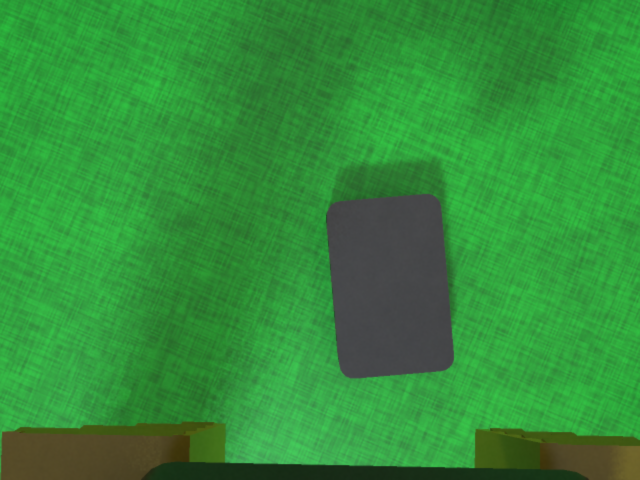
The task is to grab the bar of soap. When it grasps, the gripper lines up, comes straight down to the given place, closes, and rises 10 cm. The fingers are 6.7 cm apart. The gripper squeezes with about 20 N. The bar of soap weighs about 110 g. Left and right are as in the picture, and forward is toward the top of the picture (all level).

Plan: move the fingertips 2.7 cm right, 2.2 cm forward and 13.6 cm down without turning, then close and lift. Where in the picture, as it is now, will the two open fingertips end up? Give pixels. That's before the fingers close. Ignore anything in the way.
(322, 309) and (451, 312)

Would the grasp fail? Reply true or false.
false
